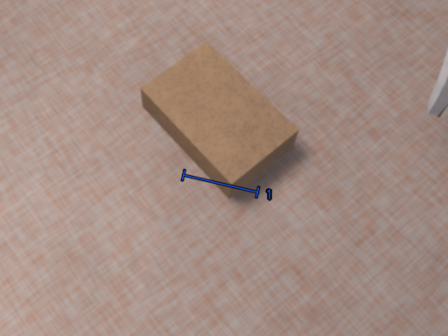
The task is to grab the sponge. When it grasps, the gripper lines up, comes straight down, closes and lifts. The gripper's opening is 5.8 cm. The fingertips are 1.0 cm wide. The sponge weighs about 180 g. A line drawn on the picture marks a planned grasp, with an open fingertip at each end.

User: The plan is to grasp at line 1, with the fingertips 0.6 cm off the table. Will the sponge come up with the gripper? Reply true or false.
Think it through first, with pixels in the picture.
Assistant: Open fingertips: (183, 175) and (257, 192)
Way in: clear.
The fingers overlap it by 2.4 cm from their tips.
They meet a corner or a slope.
That's too steep for friction to hold.
Answer: false
